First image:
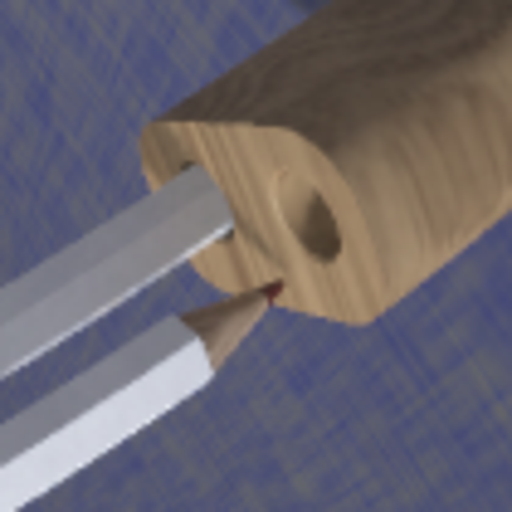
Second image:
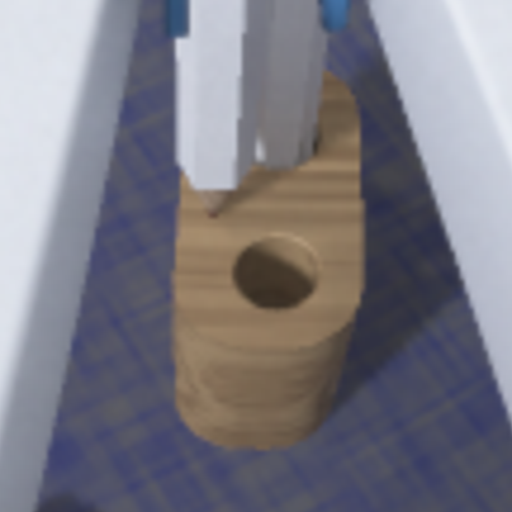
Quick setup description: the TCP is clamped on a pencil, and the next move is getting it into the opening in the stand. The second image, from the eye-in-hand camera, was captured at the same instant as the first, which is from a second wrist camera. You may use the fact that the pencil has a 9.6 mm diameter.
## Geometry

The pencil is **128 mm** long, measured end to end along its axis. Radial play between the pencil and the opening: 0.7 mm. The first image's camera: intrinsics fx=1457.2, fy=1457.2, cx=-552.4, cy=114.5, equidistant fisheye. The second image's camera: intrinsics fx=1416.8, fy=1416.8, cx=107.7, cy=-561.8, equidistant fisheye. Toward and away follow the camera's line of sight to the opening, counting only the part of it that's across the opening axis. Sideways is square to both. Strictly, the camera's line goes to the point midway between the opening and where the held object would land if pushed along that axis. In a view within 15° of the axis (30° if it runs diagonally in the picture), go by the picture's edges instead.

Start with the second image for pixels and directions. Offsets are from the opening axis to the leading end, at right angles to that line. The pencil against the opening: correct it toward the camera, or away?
toward the camera
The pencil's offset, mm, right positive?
-8.9 mm
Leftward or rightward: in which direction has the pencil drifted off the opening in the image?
Leftward
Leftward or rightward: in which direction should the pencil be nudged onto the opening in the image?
Rightward
